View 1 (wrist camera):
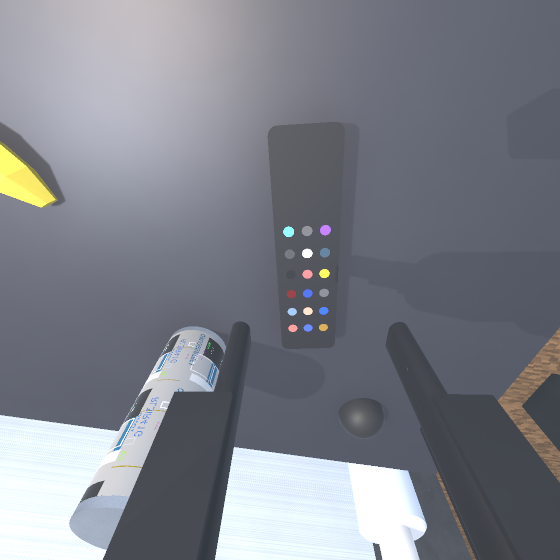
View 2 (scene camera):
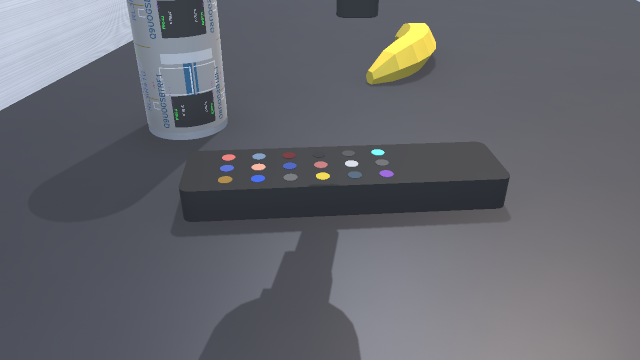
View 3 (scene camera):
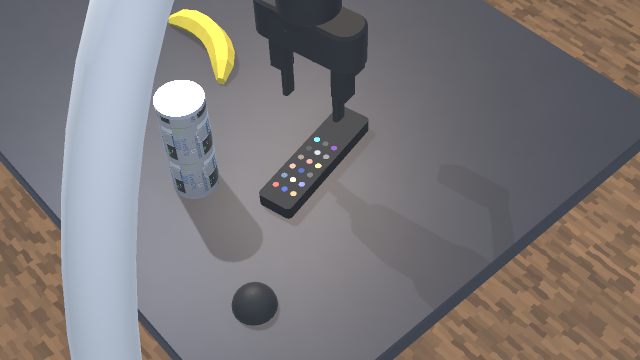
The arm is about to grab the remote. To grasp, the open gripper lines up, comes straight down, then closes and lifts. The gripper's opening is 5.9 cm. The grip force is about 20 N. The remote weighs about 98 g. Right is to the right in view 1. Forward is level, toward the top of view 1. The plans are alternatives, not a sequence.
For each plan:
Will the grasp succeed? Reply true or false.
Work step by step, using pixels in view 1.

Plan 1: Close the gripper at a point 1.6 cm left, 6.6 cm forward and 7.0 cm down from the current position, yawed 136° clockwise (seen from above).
Open fingertips: (247, 195) and (326, 112)
Their height above the table: 3.0 cm
Way in: clear.
Between the pads: nothing. They close 1.2 cm short of it.
Answer: false

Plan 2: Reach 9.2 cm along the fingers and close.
Open fingertips: (265, 252) and (347, 252)
Their height above the table: 0.7 cm
Way in: clear.
The fingers overlap it by 1.1 cm from their tips.
Width at the pads: 4.3 cm
Once gripped, the pads press on it head-on.
Weight: about 98 g
Center of mass: (306, 253), 0.1 cm horizontally from the middle of where it's gripped
The pads can hold that.
Answer: true

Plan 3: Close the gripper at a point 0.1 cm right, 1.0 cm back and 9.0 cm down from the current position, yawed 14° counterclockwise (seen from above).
Open fingertips: (268, 275) and (347, 257)
Their height above the table: 0.9 cm
Way in: clear.
The fingers overlap it by 0.8 cm from their tips.
Width at the pads: 4.5 cm
Once gripped, the pads press on it about 10° from head-on.
Weight: about 98 g
Center of mass: (306, 253), 1.1 cm horizontally from the middle of where it's gripped
The pads can hold that.
Answer: true
